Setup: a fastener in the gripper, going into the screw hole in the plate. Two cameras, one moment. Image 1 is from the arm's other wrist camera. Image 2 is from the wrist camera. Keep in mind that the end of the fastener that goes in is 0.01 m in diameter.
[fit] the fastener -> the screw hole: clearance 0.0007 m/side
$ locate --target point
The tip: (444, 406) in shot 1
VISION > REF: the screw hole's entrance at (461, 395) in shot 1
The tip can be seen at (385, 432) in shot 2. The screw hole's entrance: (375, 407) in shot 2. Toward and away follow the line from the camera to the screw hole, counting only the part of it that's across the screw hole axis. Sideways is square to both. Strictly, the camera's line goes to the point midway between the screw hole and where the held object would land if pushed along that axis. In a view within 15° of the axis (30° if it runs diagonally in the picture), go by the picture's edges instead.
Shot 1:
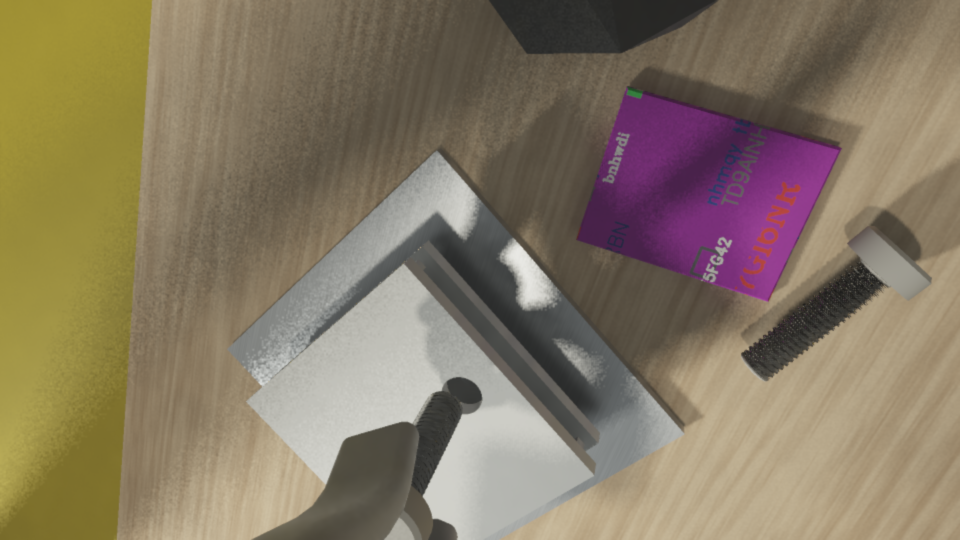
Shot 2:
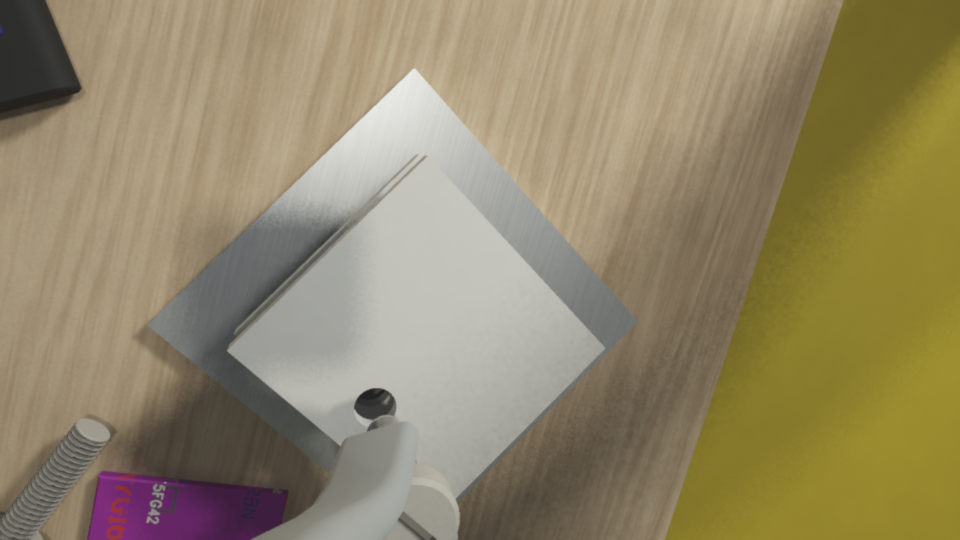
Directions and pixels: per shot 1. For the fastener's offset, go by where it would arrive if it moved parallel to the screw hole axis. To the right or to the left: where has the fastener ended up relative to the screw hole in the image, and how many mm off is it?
To the left, 3 mm

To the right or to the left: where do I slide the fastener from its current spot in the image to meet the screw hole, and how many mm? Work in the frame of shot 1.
To the right, 3 mm

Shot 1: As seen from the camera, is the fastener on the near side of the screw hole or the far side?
near

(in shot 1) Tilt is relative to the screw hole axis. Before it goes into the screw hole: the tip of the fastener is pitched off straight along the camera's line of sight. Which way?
Toward the lens

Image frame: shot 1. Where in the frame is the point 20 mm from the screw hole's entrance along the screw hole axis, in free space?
(439, 438)

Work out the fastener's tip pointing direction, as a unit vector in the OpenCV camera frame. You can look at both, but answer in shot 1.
[0.25, -0.37, 0.90]

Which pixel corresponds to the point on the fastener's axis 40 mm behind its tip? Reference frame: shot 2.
(407, 512)

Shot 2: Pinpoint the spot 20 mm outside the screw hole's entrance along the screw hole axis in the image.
(382, 440)

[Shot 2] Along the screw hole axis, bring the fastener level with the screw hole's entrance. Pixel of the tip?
(381, 416)

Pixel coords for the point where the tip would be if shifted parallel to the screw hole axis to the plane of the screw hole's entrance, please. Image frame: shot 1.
(455, 386)
